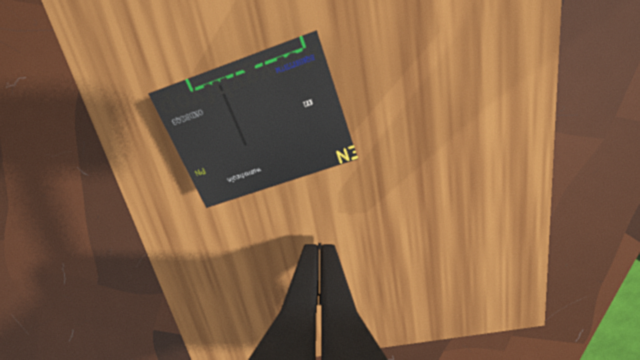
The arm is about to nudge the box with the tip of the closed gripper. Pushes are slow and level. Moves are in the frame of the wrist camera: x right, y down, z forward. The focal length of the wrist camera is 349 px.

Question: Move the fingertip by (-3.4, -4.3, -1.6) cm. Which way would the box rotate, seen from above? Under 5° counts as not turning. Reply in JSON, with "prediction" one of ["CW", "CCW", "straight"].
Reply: {"prediction": "CW"}

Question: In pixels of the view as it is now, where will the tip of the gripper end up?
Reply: (240, 161)
